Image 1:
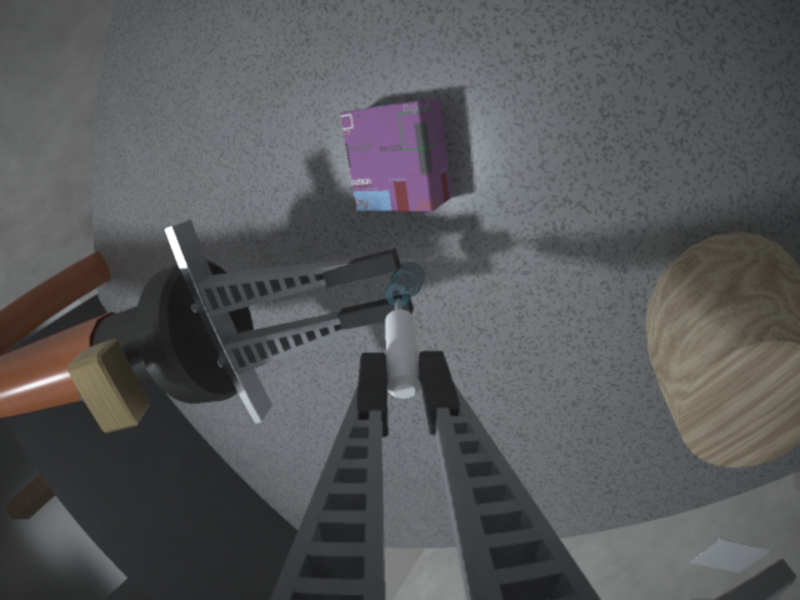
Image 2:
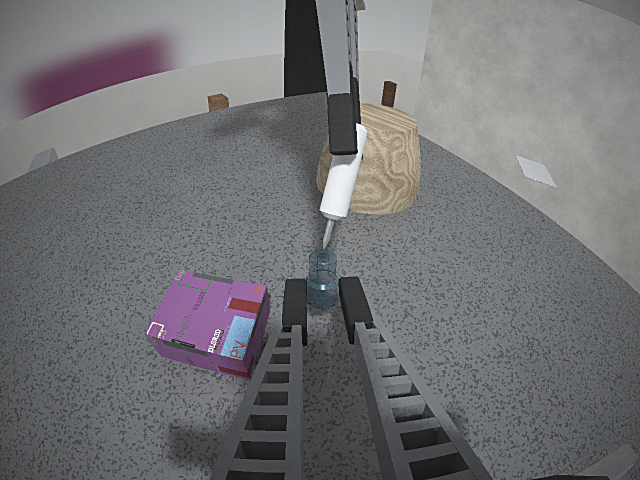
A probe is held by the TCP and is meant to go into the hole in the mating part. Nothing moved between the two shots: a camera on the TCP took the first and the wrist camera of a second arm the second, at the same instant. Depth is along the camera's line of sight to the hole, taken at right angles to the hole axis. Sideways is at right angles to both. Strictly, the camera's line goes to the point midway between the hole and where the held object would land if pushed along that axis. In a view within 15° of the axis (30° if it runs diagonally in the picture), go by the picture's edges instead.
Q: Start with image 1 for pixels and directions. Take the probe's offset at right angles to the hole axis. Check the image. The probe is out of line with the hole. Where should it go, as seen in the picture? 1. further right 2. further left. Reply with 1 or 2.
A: 2
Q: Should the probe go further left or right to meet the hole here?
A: left
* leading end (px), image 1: [398, 298]
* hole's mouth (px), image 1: [397, 295]
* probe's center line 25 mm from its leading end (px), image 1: [400, 336]
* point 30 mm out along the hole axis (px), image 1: [373, 330]
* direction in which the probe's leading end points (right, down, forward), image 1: [-0.04, -0.58, 0.81]
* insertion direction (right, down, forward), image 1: [0.28, -0.43, 0.86]
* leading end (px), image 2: [323, 249]
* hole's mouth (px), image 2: [323, 255]
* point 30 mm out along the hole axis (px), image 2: [324, 186]
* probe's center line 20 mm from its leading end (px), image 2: [335, 202]
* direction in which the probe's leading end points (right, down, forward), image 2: [-0.24, 0.95, 0.21]
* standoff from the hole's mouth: 2 mm
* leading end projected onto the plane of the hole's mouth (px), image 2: [323, 254]
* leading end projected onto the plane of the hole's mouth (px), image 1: [399, 295]
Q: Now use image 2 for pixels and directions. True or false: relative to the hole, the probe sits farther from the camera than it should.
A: True
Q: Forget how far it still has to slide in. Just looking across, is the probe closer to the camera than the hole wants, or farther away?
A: farther away
